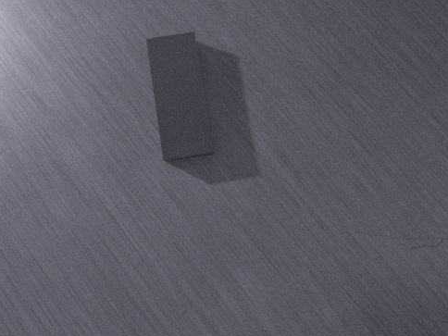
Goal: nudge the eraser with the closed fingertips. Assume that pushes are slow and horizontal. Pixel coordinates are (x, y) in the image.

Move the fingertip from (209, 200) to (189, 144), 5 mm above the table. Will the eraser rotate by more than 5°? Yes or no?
No
